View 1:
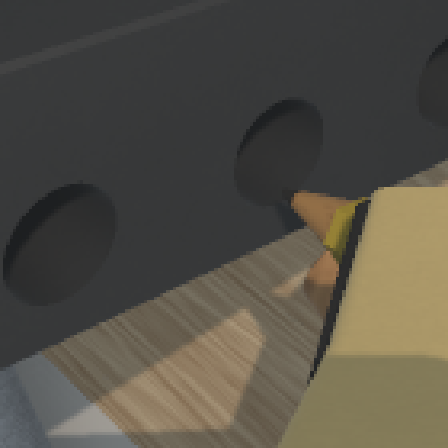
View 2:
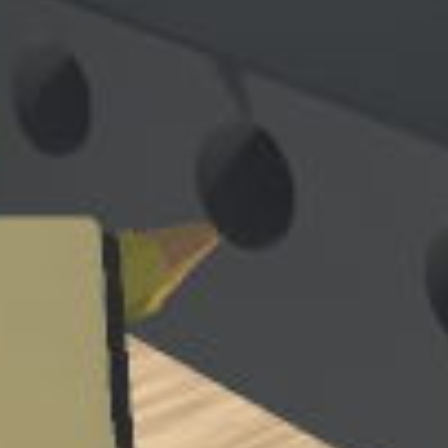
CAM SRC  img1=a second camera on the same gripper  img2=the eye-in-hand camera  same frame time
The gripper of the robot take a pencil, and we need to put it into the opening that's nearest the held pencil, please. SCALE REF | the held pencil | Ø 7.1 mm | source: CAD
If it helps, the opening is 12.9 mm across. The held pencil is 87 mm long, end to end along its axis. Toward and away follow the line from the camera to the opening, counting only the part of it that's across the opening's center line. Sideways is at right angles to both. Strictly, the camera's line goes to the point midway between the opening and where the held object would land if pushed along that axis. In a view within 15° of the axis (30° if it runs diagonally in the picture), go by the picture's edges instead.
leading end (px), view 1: (283, 191)
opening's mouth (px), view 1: (280, 152)
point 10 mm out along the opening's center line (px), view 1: (335, 187)
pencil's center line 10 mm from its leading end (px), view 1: (339, 223)
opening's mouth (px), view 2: (243, 183)
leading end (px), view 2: (231, 222)
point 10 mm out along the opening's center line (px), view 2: (171, 207)
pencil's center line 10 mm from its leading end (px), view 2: (157, 260)
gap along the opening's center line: 0.0073 m
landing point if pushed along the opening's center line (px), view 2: (284, 204)
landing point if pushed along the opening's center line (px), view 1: (243, 165)
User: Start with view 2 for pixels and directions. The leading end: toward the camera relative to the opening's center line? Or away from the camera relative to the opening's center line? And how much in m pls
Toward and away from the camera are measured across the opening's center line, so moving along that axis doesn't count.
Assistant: toward, 0.0042 m
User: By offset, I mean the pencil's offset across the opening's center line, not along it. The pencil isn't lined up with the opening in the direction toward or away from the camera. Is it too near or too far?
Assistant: Too near
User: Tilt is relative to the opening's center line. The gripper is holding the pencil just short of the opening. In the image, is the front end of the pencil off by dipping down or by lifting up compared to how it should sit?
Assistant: up
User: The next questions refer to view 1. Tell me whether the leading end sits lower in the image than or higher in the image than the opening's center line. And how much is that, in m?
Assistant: lower, 0.0033 m
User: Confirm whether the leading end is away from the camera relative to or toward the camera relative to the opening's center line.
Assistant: toward
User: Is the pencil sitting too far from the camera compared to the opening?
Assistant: No
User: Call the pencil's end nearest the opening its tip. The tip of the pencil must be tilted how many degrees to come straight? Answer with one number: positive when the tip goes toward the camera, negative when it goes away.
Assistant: +5°
